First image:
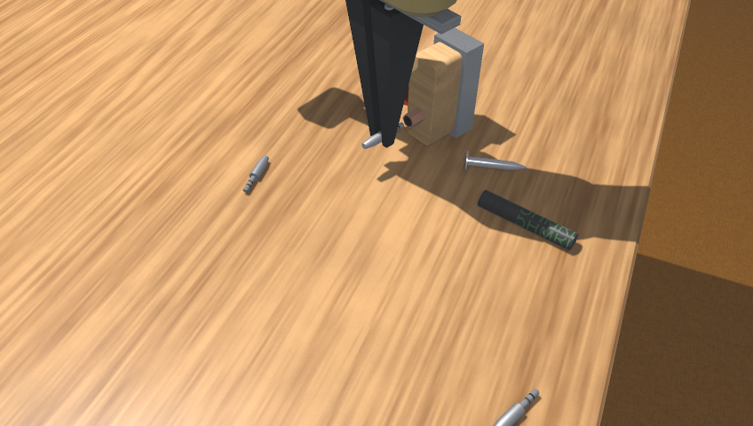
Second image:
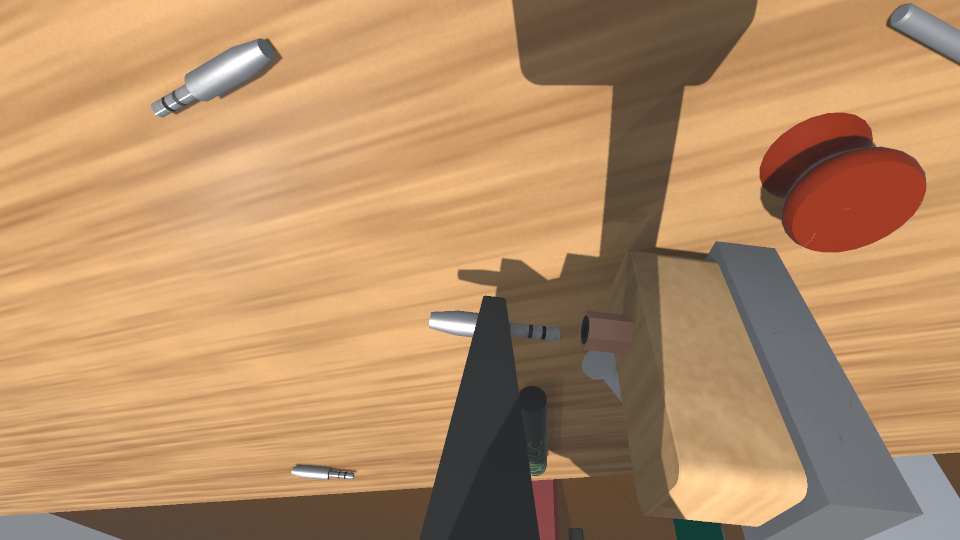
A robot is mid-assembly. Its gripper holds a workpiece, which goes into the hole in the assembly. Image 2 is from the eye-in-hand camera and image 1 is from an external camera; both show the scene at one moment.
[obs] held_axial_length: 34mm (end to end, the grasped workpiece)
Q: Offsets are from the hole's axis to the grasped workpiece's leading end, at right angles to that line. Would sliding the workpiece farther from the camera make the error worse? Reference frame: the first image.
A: No
